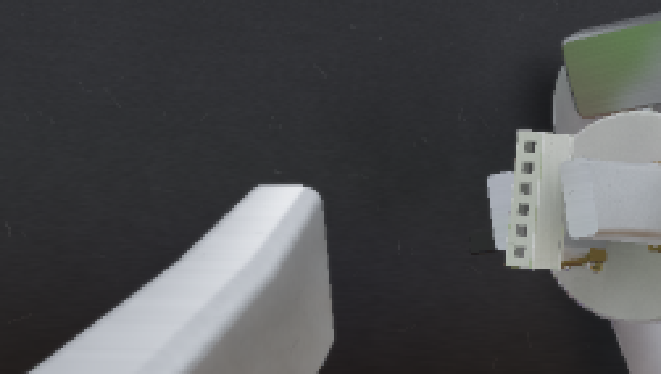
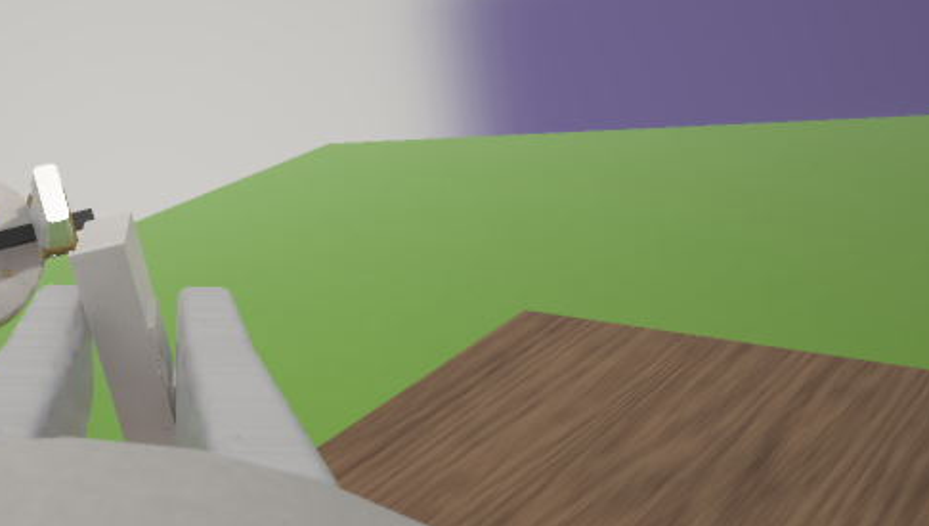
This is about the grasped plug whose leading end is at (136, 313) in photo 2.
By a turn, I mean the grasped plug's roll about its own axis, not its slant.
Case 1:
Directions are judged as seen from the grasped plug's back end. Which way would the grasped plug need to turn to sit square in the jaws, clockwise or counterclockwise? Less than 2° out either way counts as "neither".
Clockwise
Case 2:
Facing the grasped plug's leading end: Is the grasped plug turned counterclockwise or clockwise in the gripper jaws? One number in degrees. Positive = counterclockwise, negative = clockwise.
-15
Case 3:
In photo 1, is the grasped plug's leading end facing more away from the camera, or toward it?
Toward
